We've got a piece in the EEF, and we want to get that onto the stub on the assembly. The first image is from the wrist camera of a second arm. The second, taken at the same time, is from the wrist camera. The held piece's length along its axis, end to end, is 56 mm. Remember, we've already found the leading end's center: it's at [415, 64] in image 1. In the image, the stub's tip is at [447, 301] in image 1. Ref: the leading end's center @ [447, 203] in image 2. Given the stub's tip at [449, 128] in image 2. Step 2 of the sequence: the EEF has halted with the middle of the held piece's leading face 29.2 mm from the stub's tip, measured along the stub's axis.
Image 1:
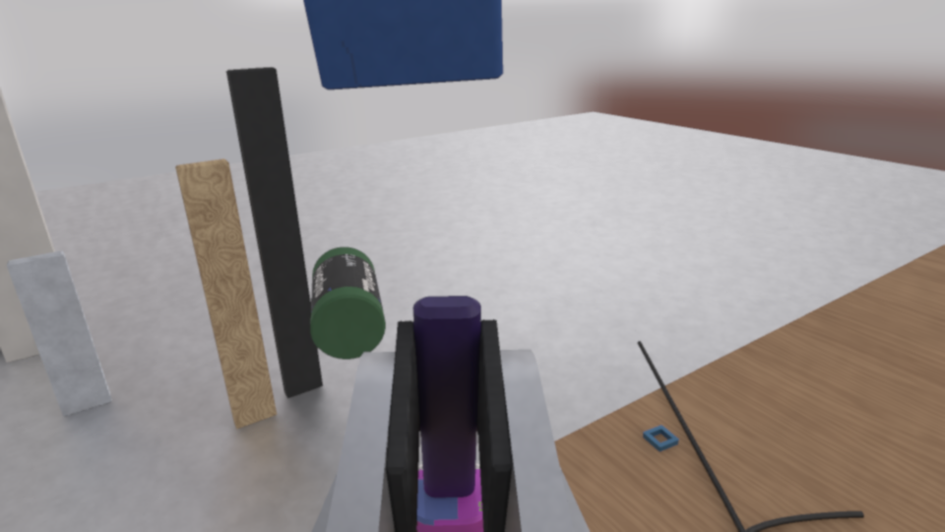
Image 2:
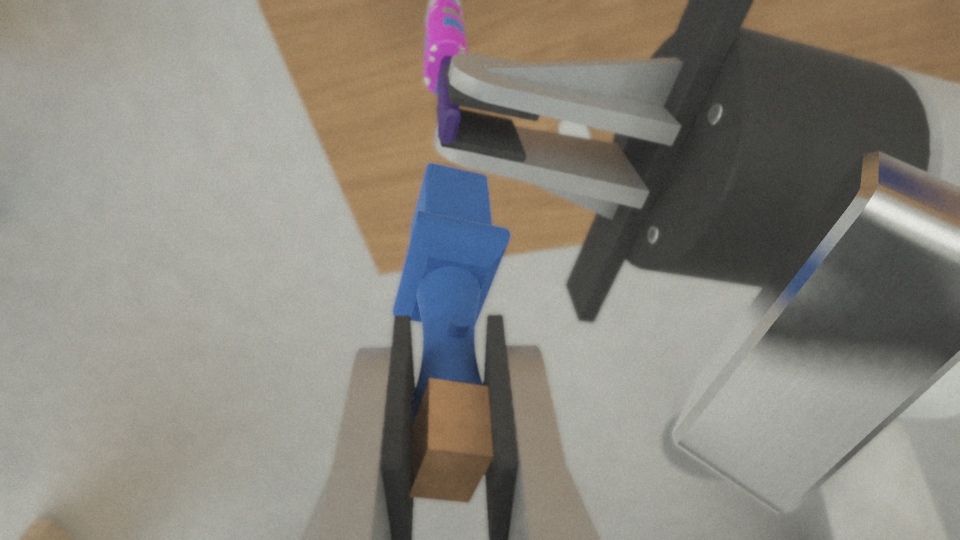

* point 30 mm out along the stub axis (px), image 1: [443, 56]
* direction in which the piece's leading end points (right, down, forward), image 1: [0.06, 0.80, 0.60]
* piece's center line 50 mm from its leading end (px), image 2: [449, 430]
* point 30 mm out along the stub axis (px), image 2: [452, 193]
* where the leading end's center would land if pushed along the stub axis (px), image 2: [445, 139]
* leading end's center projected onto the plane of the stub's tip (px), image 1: [425, 299]
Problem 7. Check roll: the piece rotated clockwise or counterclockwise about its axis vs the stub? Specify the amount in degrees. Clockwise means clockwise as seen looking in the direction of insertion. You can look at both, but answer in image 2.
clockwise, 1°
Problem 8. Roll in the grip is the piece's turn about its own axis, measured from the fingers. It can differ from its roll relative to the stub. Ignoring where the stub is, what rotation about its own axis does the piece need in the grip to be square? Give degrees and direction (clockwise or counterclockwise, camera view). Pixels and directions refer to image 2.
14° counterclockwise
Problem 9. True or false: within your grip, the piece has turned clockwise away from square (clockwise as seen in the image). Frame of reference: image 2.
True
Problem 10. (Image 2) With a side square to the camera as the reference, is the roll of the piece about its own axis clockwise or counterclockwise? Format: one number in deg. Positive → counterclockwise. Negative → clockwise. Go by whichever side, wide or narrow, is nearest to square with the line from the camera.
-14
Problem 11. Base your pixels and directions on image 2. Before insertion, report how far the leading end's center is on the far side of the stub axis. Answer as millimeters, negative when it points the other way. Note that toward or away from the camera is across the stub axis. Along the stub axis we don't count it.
2.5
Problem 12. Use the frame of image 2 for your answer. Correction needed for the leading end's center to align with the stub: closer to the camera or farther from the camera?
closer
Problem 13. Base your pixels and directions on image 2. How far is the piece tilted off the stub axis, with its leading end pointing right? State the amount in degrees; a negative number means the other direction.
1
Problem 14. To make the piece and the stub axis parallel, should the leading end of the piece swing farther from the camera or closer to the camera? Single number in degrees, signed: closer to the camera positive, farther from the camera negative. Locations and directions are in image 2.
-4
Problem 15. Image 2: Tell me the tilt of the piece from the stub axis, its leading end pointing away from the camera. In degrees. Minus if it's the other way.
-4
